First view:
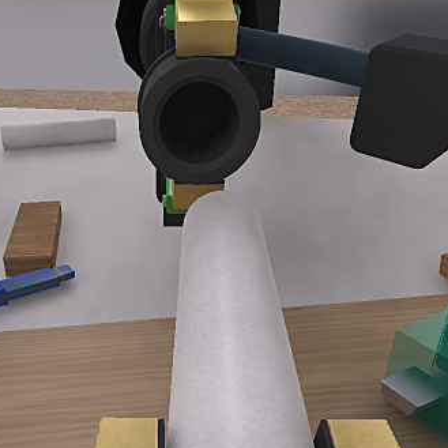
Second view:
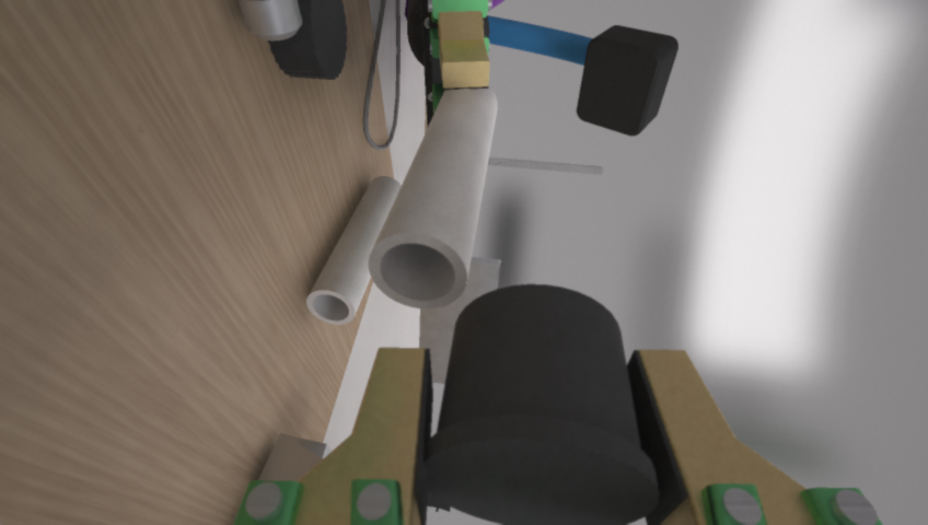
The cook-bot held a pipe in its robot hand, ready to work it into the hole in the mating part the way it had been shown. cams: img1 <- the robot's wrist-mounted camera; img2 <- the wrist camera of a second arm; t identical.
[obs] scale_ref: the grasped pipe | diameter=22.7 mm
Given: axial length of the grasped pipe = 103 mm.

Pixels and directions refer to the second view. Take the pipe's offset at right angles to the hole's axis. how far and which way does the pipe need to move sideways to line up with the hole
28 mm right
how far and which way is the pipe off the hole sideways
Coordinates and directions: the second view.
28 mm left
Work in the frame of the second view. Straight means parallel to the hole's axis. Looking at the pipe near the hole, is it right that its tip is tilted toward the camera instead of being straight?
Yes
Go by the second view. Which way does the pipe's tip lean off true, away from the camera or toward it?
Toward
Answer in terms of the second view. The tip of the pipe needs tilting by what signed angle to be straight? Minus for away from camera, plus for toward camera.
-4°
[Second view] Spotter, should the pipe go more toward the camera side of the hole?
No
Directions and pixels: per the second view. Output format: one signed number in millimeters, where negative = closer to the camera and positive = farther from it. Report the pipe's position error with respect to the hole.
-5
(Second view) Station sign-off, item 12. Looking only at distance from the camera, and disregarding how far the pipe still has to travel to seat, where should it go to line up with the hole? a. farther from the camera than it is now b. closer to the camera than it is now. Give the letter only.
a
